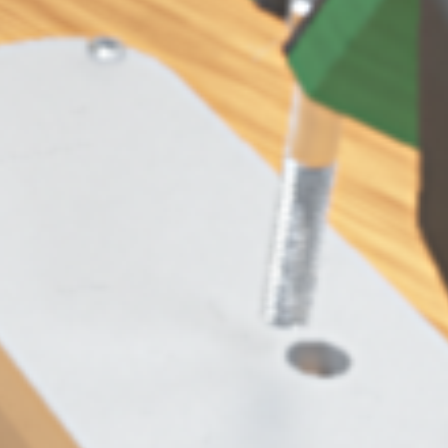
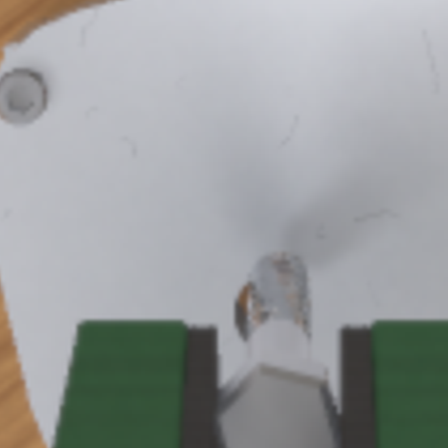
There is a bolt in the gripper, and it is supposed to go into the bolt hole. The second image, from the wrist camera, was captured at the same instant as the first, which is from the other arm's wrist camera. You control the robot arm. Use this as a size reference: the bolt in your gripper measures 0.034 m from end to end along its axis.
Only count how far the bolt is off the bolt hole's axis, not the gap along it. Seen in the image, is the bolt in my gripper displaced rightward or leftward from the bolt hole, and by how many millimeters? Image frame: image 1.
Leftward, 3.8 mm

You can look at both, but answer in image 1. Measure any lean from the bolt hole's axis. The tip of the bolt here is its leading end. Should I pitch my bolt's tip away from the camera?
Yes.
